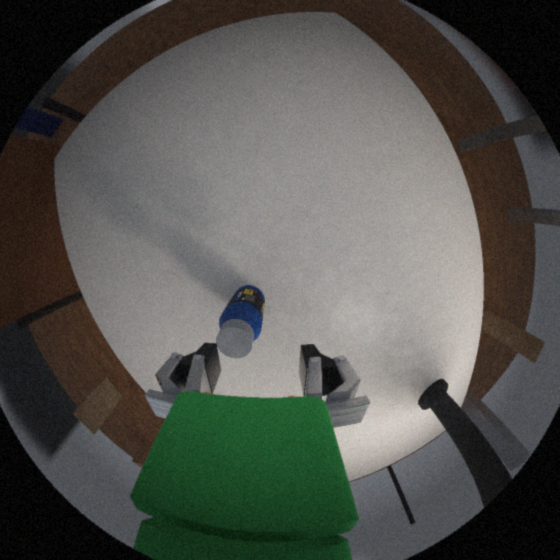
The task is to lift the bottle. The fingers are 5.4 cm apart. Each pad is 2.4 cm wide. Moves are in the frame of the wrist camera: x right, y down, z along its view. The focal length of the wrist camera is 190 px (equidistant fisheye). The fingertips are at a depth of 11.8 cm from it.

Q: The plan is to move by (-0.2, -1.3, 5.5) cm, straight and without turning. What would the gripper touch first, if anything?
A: The bottle
